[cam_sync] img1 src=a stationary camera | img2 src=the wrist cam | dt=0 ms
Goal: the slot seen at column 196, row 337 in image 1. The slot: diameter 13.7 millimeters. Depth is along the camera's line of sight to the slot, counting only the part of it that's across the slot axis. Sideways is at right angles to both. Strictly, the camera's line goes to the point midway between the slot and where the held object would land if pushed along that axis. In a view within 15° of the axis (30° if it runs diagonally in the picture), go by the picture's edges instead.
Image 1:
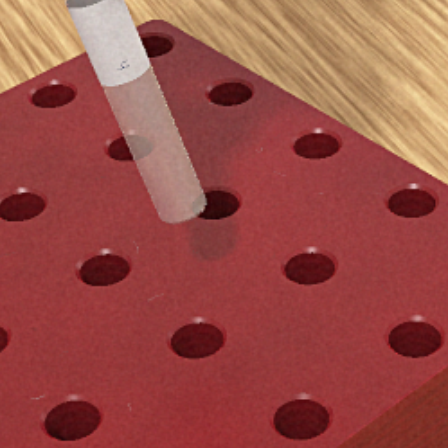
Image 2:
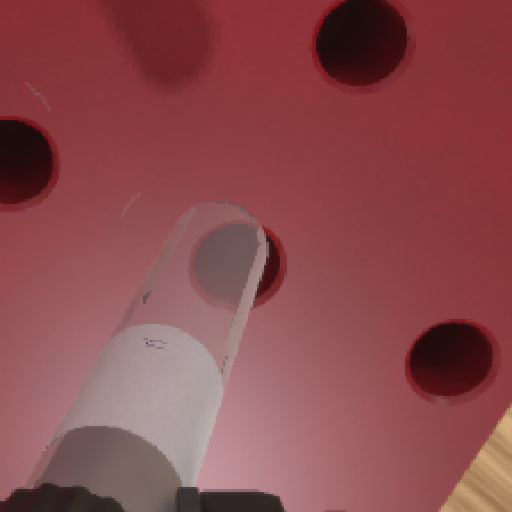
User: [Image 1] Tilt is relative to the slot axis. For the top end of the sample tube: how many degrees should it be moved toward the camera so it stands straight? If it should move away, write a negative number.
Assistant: +9°

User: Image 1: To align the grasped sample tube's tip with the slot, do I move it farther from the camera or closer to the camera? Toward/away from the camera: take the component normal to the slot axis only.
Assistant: closer

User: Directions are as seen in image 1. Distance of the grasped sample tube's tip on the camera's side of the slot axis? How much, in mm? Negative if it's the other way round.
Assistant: -16
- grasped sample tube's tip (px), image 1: x=184, y=211
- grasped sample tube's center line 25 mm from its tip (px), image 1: x=148, y=126
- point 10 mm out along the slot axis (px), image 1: x=192, y=309
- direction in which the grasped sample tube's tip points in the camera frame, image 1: [0.29, 0.75, 0.59]
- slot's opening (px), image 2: x=237, y=266
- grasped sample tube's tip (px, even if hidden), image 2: x=219, y=244
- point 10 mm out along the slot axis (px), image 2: x=247, y=291
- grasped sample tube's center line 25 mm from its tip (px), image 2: x=185, y=321
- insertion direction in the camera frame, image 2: [0.00, -0.31, 0.95]
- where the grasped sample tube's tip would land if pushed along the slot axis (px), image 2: x=195, y=178
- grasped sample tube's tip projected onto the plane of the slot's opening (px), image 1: x=195, y=295

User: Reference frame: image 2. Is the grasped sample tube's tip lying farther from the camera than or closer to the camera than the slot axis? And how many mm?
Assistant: 16 mm closer

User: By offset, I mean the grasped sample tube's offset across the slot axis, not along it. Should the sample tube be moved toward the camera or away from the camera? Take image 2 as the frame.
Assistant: away from the camera
